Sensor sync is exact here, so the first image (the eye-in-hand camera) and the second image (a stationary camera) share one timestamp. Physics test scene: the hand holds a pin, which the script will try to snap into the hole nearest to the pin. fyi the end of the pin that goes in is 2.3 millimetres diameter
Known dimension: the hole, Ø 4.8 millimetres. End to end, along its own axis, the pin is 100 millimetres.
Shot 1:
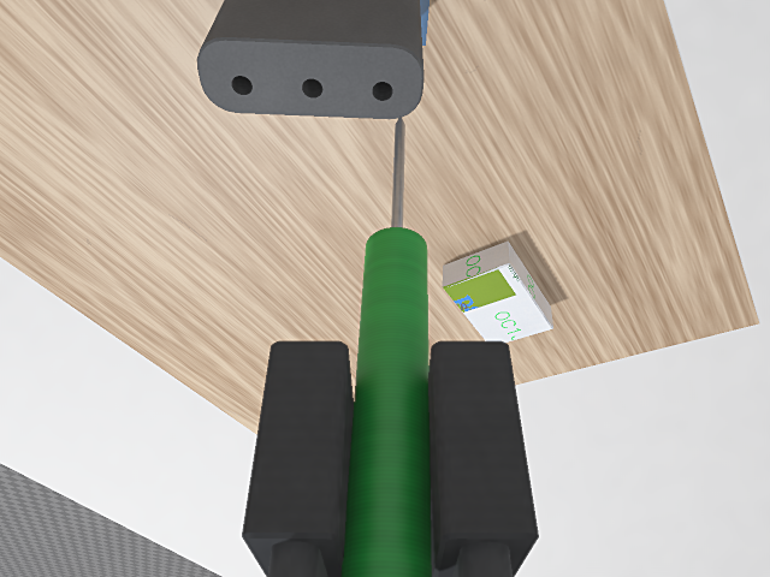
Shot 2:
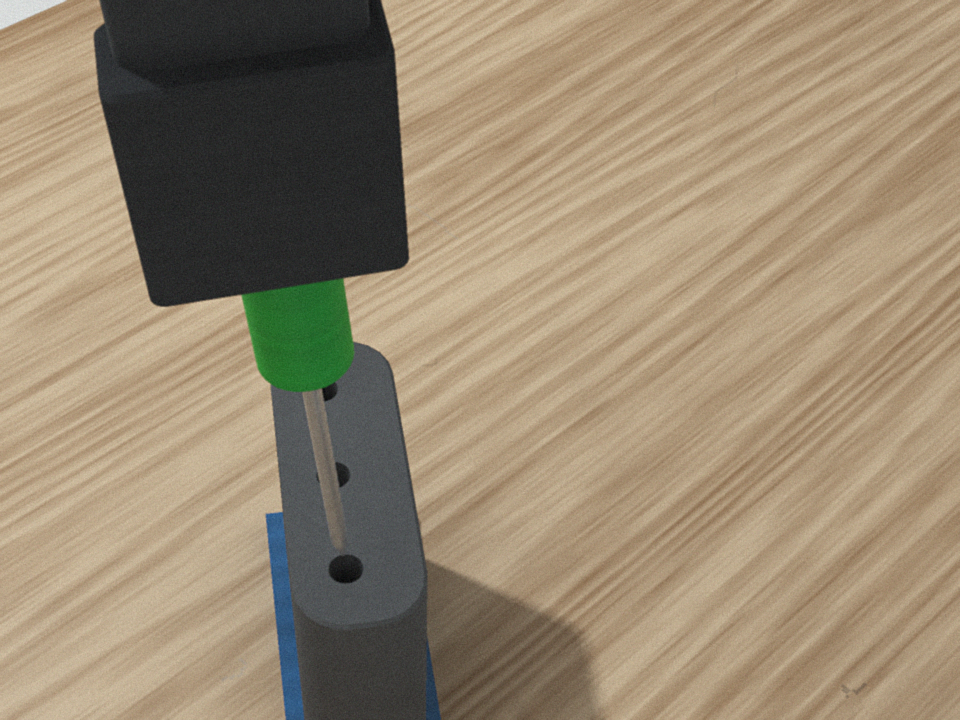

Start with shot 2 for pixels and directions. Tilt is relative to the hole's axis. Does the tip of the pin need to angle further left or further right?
Further left

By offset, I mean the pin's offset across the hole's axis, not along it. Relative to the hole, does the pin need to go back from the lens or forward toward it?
Back from the lens, 4 mm.

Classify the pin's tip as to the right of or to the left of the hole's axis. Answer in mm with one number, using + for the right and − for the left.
0

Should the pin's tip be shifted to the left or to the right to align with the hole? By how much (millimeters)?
0 mm
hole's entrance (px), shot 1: (382, 91)
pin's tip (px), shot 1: (400, 116)
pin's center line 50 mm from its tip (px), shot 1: (395, 294)
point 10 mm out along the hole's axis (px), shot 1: (381, 114)
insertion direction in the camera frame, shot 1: [0.02, -0.74, 0.68]
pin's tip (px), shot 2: (342, 554)
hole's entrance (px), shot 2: (345, 568)
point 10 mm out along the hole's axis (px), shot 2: (343, 526)
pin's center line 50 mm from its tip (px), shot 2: (293, 290)
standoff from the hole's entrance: 9 mm
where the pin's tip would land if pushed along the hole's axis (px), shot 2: (344, 595)
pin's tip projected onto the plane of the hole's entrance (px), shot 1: (400, 94)

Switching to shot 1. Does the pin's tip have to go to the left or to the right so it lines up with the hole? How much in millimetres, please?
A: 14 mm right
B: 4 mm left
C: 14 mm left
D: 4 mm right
B
